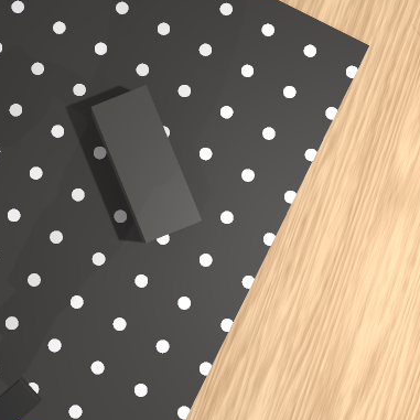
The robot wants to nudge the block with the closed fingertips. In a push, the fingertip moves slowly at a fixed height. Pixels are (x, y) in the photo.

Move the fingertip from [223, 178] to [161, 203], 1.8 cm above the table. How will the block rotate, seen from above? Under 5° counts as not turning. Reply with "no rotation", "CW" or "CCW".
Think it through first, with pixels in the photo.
In the photo, it goes mostly left.
The center of mass is at [144, 165].
The push's line passes below the center of mass.
Pushing left, below the center of mass, turns it clockwise.
Answer: CW
